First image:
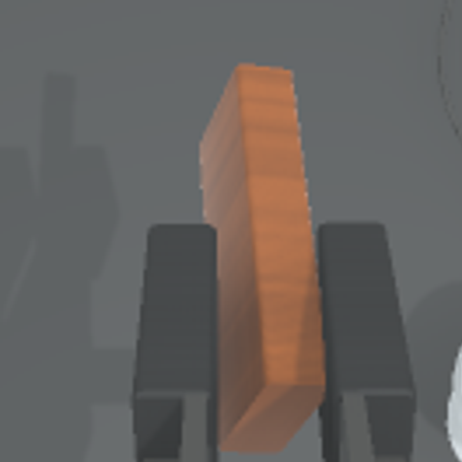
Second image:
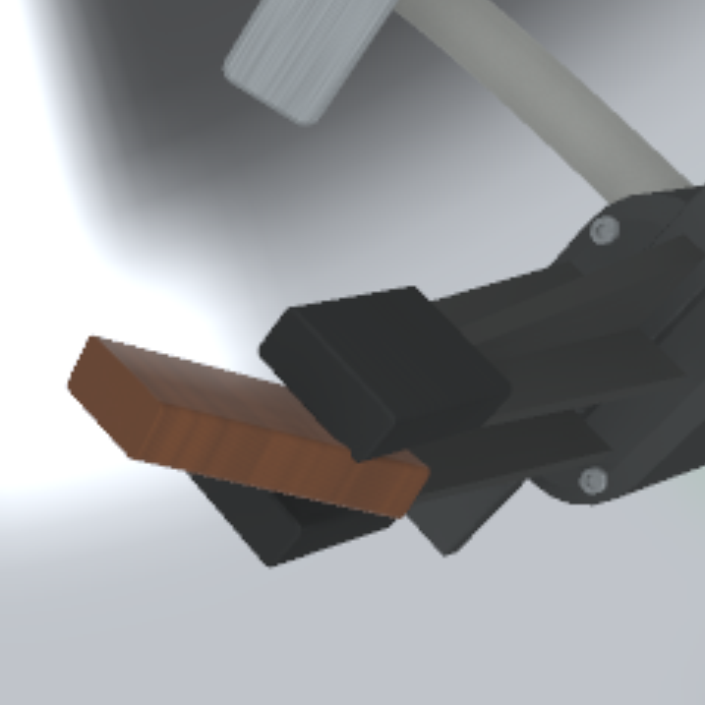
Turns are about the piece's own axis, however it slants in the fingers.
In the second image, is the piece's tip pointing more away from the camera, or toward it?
Toward
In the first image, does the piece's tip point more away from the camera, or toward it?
Away
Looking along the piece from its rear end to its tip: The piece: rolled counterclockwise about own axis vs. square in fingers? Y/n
No
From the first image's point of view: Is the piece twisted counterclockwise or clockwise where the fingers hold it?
Clockwise
